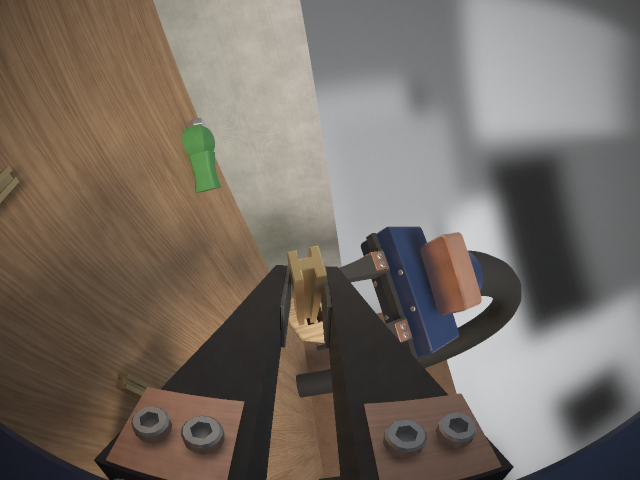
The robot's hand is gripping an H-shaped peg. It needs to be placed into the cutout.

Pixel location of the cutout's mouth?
(313, 314)

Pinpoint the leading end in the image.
(305, 315)

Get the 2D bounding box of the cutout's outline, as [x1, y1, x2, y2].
[304, 305, 323, 324]

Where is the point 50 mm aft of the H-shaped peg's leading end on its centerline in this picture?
(305, 293)

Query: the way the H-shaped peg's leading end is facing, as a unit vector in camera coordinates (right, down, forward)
[-0.05, 0.42, 0.91]

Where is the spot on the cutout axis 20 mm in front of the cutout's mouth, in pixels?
(315, 311)

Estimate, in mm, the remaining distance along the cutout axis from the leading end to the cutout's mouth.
Can't tell exactly from nearly end-on: about 23 to 43 mm. A side view would help.

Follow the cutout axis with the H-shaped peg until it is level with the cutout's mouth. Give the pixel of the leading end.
(304, 319)

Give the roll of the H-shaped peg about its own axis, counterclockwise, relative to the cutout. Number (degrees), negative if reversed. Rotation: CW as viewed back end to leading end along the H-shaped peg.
-2

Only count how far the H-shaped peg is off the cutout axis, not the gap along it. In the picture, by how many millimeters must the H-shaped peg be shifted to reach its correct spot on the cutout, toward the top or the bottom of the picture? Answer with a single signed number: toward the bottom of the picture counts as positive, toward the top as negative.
-3.1 mm

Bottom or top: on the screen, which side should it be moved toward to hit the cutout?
top

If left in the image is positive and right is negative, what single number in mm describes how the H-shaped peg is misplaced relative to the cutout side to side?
+6.2 mm

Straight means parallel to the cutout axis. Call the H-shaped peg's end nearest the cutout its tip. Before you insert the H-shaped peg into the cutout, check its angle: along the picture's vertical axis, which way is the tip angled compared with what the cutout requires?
Down

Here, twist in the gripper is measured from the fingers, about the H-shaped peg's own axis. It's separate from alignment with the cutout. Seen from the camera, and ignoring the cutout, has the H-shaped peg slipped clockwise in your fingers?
No

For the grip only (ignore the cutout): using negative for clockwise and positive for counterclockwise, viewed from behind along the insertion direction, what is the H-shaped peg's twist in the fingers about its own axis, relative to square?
15°
